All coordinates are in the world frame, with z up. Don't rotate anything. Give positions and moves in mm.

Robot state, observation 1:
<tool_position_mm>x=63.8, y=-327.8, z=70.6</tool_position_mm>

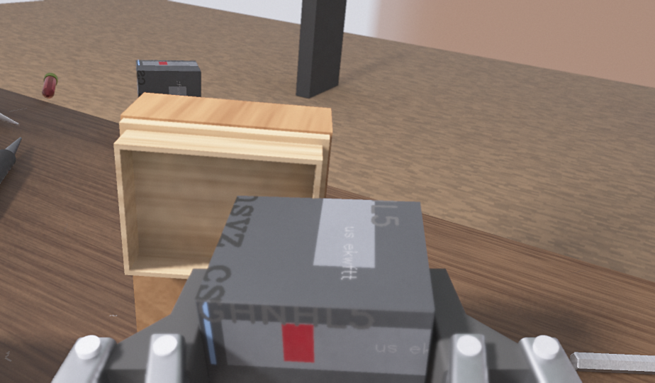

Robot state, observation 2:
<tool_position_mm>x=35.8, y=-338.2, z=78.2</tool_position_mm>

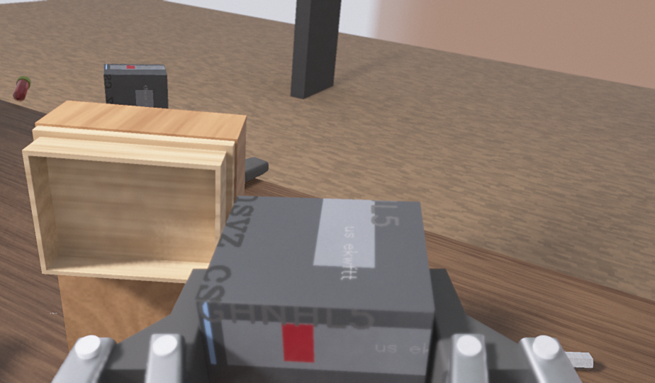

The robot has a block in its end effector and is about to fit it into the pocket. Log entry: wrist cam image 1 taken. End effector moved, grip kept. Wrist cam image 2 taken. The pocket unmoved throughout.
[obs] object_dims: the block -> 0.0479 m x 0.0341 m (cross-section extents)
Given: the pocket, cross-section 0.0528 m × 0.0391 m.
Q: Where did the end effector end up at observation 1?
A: x=63.8, y=-327.8, z=70.6
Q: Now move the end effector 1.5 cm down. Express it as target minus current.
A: x=0.0, y=0.0, z=-15.0
